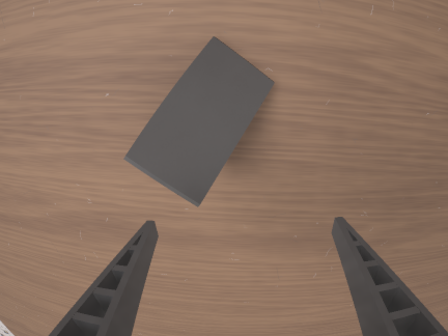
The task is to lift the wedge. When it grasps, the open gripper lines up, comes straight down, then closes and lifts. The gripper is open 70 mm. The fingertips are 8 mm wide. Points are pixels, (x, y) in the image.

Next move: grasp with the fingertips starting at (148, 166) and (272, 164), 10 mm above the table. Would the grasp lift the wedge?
No.
